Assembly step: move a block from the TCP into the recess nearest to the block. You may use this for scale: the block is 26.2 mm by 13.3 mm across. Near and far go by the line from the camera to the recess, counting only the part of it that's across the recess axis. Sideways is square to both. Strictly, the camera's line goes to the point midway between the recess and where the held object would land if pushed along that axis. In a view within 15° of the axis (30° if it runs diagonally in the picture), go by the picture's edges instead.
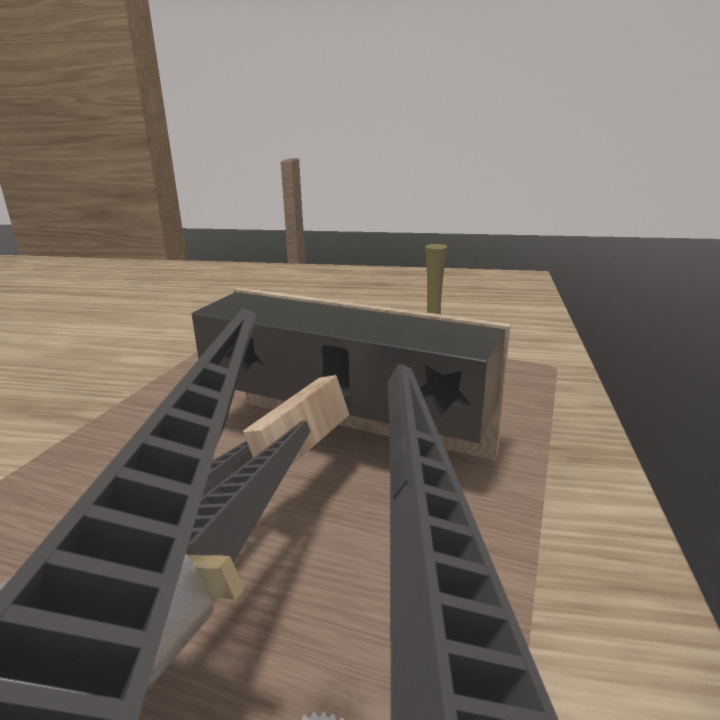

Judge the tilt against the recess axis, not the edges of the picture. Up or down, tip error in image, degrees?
Down 4.1°
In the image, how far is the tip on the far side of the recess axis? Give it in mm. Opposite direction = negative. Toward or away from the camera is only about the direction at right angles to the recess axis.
12
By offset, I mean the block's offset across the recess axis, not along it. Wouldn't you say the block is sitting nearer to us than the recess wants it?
No
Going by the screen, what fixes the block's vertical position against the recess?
Bring it higher
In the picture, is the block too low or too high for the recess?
It's too low in the picture.
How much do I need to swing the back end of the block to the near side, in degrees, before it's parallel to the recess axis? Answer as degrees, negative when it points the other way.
0.8
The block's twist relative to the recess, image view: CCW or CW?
CCW
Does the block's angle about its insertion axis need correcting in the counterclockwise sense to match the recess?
No.
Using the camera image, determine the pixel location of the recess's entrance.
(335, 370)
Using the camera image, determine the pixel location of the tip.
(334, 396)
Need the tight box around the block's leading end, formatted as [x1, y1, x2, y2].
[320, 376, 348, 416]
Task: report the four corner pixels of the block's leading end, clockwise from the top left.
(320, 378), (336, 376), (348, 414), (332, 416)
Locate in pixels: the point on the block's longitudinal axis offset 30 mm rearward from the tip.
(307, 417)
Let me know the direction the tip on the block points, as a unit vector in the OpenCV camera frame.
[0.47, -0.34, 0.82]
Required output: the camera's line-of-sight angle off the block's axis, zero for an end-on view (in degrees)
40.1°
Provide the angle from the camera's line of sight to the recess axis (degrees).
37.4°
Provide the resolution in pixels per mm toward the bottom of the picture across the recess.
1.7
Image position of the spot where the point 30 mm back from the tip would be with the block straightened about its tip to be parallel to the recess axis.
(309, 420)
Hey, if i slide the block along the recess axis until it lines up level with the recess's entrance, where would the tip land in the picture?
(336, 394)
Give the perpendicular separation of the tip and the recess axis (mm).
16 mm
